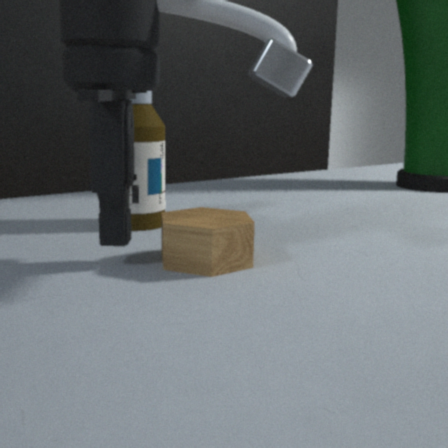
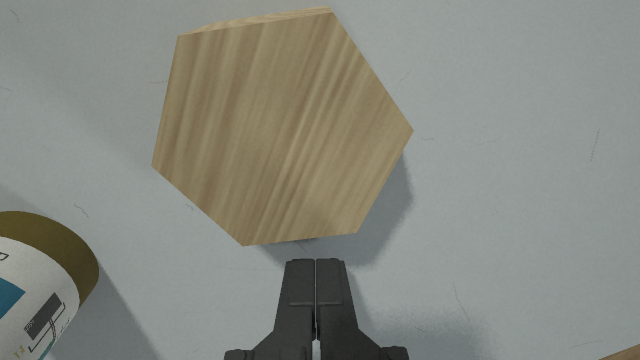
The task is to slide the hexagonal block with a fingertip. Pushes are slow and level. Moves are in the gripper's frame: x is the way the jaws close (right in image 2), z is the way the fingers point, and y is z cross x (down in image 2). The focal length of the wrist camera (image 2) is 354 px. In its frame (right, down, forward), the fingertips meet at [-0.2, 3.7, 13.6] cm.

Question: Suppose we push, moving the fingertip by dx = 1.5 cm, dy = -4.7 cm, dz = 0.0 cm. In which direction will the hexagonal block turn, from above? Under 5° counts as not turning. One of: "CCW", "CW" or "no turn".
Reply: CCW

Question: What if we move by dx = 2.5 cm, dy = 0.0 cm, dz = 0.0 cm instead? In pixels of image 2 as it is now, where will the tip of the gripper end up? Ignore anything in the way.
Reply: [380, 275]

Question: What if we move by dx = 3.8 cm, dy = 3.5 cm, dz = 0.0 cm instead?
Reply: [404, 336]
